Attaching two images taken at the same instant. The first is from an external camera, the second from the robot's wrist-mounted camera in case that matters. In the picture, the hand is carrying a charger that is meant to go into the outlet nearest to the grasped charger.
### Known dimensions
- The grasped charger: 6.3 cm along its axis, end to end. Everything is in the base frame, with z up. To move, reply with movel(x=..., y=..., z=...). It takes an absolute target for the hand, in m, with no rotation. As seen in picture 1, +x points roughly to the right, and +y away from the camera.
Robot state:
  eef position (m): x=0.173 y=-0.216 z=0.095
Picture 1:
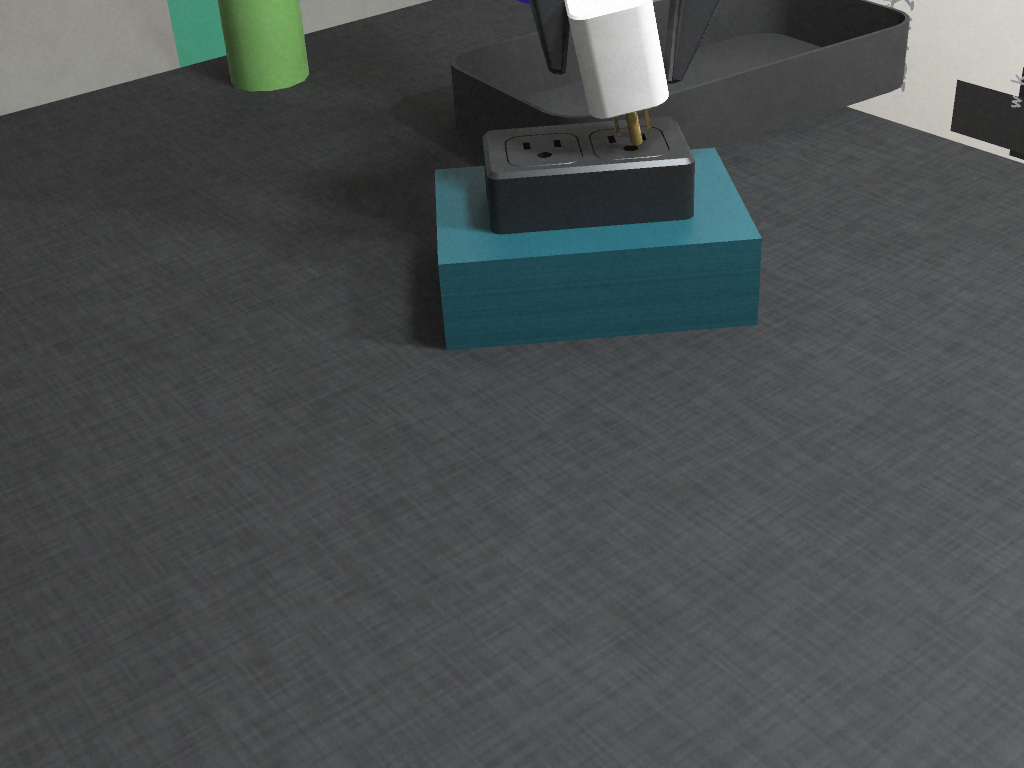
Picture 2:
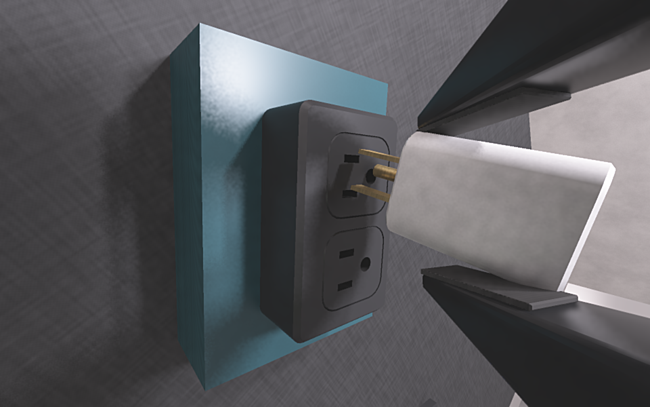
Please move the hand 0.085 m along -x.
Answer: movel(x=0.088, y=-0.216, z=0.095)
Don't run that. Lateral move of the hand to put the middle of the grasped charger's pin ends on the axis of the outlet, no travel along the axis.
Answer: movel(x=0.170, y=-0.216, z=0.095)
